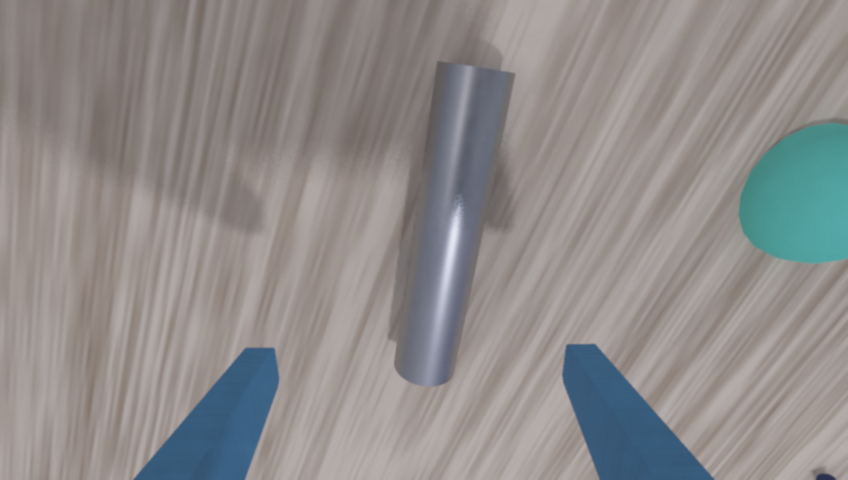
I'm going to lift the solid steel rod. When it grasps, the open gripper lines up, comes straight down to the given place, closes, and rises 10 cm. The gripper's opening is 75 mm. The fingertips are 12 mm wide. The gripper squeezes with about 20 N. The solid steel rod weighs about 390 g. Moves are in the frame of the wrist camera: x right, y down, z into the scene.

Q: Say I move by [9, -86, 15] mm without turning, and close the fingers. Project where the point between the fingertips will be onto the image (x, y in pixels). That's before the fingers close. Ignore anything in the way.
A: [450, 55]

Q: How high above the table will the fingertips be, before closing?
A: 15 mm

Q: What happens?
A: It slips out of the fingers as they lift.

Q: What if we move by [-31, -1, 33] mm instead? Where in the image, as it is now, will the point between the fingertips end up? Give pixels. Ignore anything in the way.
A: [329, 332]
